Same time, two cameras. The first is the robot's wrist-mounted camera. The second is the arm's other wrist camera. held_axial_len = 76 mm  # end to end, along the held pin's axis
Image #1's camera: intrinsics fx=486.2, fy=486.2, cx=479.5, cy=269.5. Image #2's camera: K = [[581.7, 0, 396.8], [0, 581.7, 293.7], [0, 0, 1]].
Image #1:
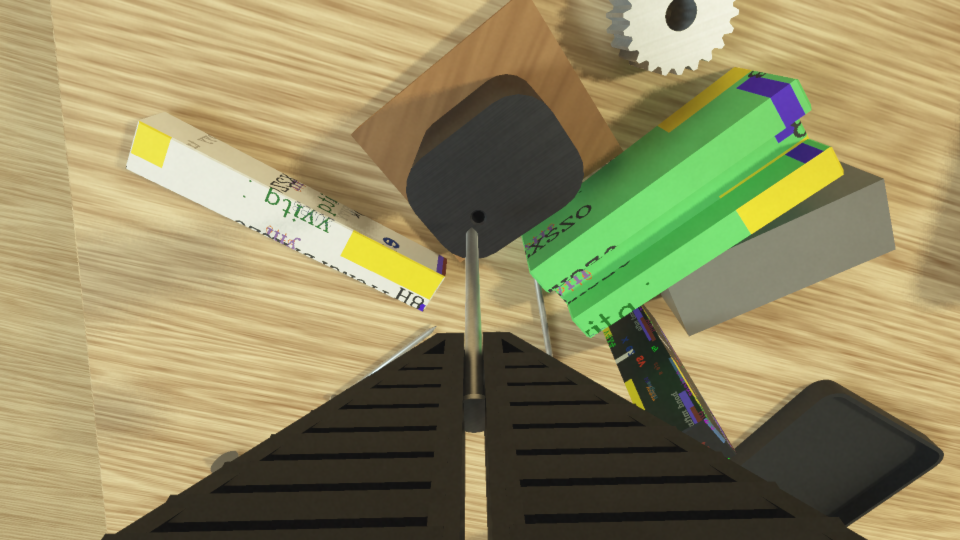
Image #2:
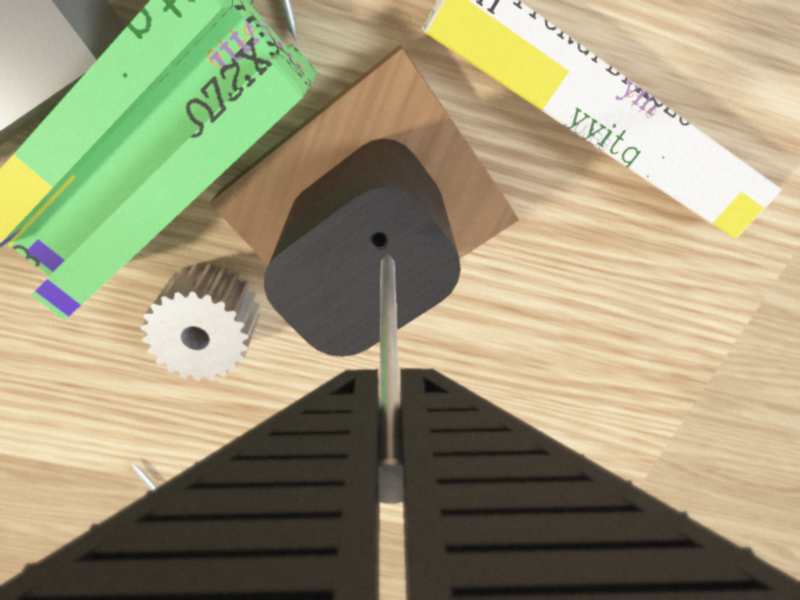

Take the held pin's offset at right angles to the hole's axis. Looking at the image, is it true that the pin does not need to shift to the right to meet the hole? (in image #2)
Yes
